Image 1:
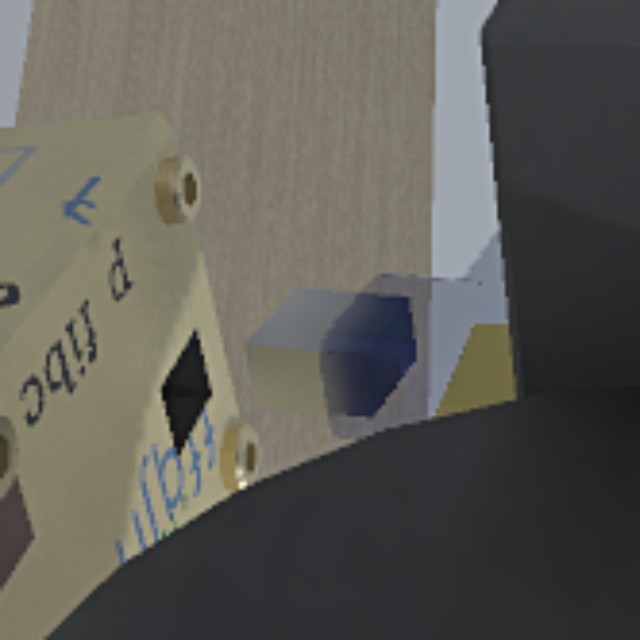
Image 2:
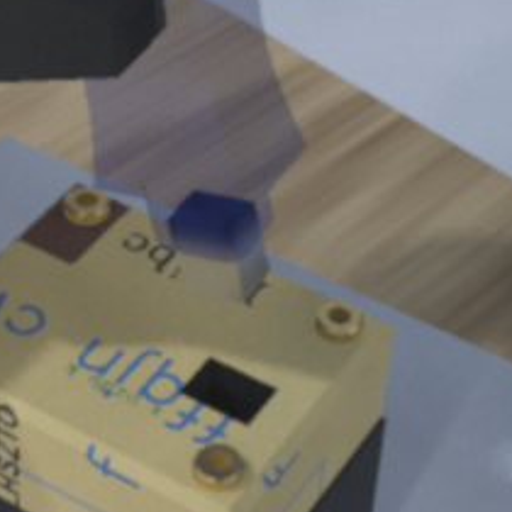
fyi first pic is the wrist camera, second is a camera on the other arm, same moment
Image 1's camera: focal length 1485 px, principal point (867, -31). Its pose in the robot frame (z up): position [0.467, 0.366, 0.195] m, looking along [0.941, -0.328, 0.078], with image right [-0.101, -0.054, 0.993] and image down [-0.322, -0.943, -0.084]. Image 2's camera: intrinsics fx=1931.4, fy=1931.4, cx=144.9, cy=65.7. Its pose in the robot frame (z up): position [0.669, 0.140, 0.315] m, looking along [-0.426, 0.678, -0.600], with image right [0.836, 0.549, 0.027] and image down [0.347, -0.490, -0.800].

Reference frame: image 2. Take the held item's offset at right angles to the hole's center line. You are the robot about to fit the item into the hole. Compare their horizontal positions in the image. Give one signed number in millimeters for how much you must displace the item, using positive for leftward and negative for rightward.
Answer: -1.1 mm
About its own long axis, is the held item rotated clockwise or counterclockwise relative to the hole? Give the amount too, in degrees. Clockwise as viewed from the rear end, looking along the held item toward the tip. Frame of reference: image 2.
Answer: 1° counterclockwise
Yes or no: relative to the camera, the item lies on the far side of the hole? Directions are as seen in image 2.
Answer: Yes
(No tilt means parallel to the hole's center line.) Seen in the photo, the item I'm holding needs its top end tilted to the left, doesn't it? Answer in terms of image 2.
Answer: No
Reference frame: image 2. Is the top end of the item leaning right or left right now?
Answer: Left
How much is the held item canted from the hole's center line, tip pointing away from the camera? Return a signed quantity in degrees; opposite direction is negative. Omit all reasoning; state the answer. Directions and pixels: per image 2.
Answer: -4
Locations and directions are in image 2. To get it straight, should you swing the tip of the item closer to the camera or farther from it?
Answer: farther
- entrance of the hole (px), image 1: (187, 391)
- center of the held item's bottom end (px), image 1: (274, 345)
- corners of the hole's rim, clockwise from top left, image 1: (196, 326), (212, 393), (177, 459), (159, 388)
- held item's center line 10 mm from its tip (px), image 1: (381, 354)
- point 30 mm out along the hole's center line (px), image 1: (515, 357)
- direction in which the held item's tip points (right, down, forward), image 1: [-0.99, -0.05, 0.14]
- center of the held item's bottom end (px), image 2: (227, 281)
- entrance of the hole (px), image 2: (228, 390)
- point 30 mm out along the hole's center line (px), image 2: (242, 207)
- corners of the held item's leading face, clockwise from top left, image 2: (211, 260), (268, 273), (244, 303), (186, 289)
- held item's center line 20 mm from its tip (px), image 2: (196, 150)
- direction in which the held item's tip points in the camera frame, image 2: [0.21, 0.83, 0.51]
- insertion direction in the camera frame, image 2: [-0.03, 0.80, 0.60]
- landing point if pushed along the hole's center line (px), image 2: (223, 341)
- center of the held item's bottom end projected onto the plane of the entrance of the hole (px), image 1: (152, 357)
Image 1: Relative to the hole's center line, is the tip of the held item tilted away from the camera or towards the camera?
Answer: away
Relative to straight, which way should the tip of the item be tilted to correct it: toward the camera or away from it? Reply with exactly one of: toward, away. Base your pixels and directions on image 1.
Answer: toward
